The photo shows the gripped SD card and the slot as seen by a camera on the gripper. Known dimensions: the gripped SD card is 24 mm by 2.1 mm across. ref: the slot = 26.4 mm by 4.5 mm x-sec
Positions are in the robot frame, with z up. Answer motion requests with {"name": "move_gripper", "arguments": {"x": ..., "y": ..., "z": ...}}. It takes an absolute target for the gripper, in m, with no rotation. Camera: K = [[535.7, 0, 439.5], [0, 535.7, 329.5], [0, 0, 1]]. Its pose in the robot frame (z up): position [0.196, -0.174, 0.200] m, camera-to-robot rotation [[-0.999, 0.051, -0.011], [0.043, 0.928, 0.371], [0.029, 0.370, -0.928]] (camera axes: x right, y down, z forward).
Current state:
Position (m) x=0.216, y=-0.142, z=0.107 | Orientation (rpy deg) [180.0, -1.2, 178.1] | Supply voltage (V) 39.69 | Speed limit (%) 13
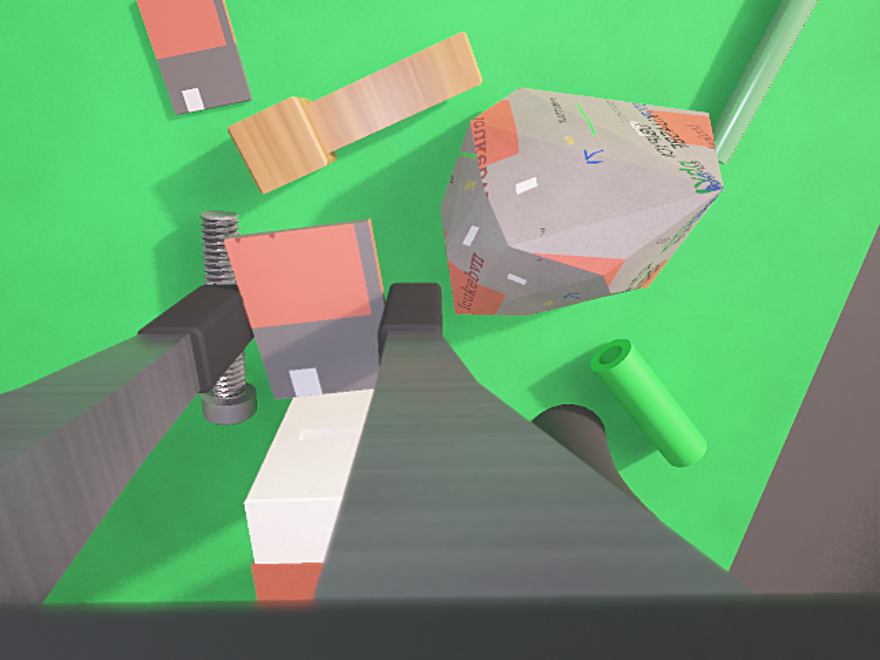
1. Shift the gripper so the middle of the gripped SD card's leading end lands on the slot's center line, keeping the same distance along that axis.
{"name": "move_gripper", "arguments": {"x": 0.217, "y": -0.142, "z": 0.085}}
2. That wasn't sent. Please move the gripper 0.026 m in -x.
{"name": "move_gripper", "arguments": {"x": 0.190, "y": -0.142, "z": 0.107}}
